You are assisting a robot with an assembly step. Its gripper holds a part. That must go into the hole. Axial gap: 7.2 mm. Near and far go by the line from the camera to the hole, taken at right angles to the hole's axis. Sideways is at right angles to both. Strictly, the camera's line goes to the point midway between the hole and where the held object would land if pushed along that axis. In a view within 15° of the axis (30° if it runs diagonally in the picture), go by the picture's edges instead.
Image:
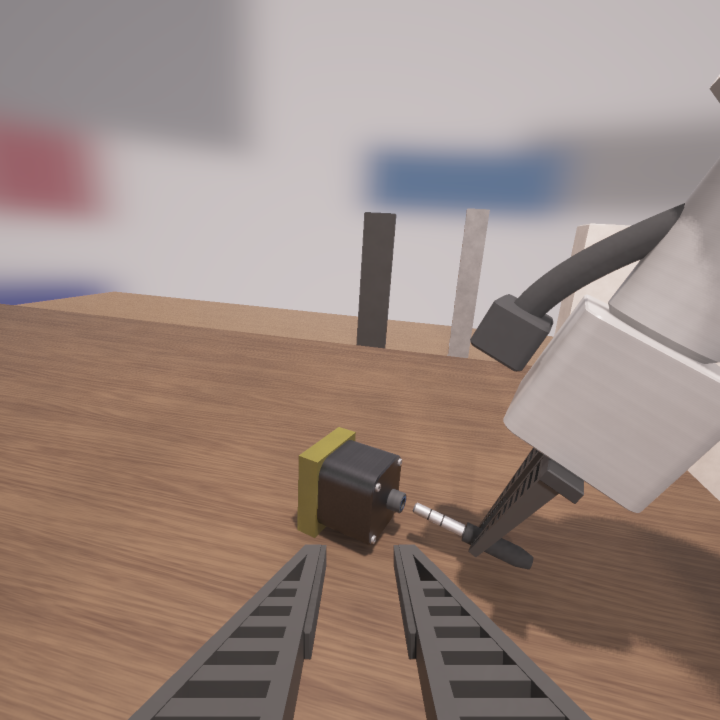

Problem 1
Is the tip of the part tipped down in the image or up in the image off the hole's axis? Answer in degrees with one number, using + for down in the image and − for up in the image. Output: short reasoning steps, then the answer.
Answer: Tip at [414, 507]
50 mm back along its center line: [500, 548]
If it were straight, that would be at [504, 541]
The difference has a component of 8.4 px down in the image
At about 1.99 px/mm, that's 8.4 / 1.99 = 4.2 mm
Its tail end leans asin(4.2 / 50) = 5° that way, so its tip points up in the image
Final answer: -5
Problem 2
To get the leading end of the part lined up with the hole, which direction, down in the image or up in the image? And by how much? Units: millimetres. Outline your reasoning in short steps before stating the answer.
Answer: Tip at [414, 507], hole at [403, 503]
Gap along the axis ≈ 7.2 mm
Pushed straight in, it lands at [402, 502]
Its miss has a component of 0.4 px up in the image
Scale that way ≈ 1.78 px/mm
Offset = 0.4 / 1.78 = 0.2 mm
Final answer: down, 0.2 mm
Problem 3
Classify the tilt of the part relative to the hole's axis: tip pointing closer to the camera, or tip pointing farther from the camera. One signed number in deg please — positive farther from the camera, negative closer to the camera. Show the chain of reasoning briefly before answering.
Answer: If it were straight, the part would be seen about 77° from end-on
It's seen about 87° from end-on
Its tail end leans 87 - 77 = 10° farther from the camera, so its tip points closer to the camera
Final answer: -10
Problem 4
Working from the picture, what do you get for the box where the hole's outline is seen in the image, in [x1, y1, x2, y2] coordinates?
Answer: [400, 497, 405, 509]
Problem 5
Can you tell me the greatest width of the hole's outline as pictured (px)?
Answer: 12 px
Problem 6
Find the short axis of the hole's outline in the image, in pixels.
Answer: 3 px
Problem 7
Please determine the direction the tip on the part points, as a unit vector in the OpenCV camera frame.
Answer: [-0.89, -0.33, 0.30]
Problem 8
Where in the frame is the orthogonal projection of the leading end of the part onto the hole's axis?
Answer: [414, 507]
